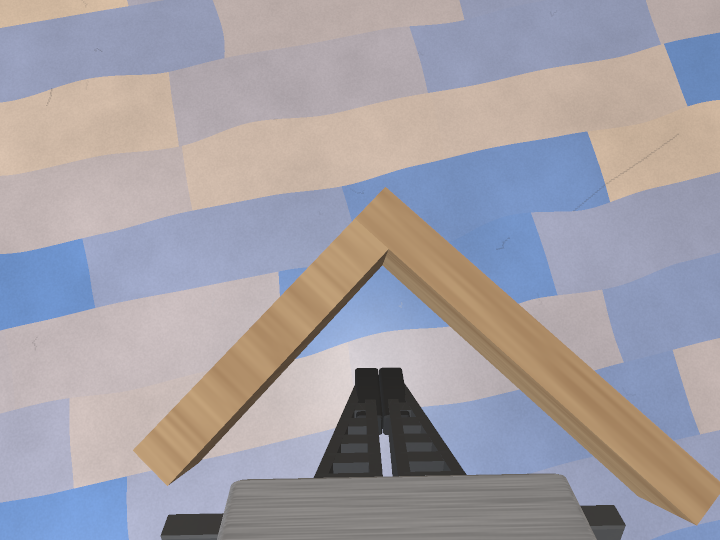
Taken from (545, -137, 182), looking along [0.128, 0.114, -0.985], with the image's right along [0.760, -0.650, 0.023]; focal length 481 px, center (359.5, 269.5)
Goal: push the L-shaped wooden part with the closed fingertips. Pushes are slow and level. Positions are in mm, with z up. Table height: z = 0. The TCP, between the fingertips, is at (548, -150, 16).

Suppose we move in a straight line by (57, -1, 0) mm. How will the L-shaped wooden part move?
It slides along with almost no turn.

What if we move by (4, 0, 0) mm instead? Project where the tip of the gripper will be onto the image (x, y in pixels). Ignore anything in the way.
(386, 368)

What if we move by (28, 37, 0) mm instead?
(369, 243)

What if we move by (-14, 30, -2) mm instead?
(292, 335)
